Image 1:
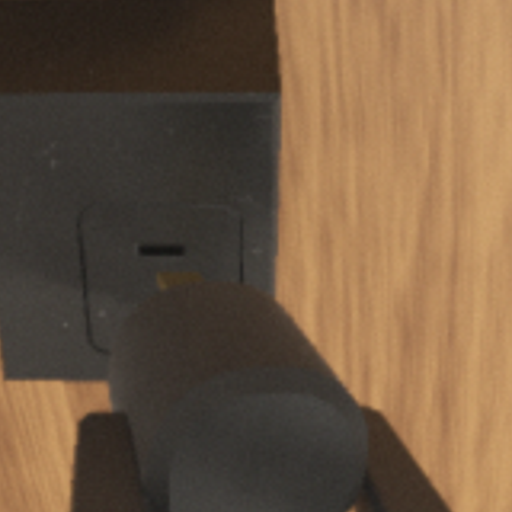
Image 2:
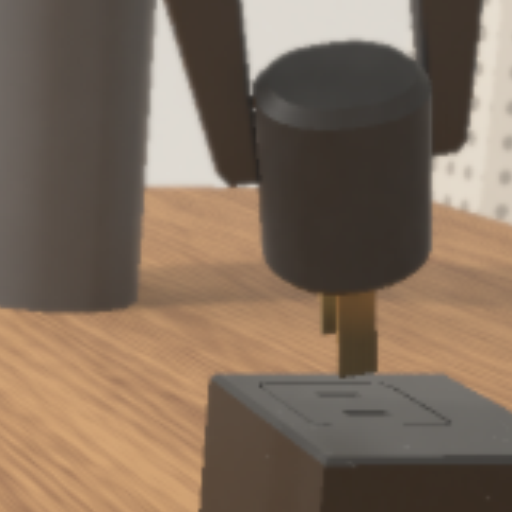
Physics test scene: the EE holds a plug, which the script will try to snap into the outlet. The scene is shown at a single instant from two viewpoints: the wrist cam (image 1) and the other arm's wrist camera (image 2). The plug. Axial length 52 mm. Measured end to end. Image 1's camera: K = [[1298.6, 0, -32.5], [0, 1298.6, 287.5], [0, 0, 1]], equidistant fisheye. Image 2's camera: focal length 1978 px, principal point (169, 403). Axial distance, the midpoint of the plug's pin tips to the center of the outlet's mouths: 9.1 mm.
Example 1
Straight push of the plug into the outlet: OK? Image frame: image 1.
No. Tilt the plug's back end 13° to the left and 22° away from the viewer, pivoting on its tip. Roll it 7° anticlockwise, as seen from its back end. Shift the plug 2 mm to the left and 2 mm away from the viewer. Then slide it straight in.
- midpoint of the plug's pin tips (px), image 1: (173, 315)
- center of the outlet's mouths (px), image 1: (162, 283)
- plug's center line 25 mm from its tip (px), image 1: (211, 383)
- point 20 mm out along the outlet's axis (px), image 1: (155, 373)
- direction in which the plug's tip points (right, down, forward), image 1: [-0.06, -0.34, 0.94]
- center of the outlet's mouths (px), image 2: (352, 403)
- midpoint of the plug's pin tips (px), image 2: (348, 352)
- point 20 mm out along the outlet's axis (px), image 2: (363, 287)
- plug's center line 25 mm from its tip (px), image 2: (345, 225)
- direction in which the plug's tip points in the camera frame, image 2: [0.08, 0.80, 0.60]
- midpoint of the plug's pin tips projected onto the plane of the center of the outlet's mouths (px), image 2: (343, 405)
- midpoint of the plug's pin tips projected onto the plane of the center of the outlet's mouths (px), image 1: (176, 276)

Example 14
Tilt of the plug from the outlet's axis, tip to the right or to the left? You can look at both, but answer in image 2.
right

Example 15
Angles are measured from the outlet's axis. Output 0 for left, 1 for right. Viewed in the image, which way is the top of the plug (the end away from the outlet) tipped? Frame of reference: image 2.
0
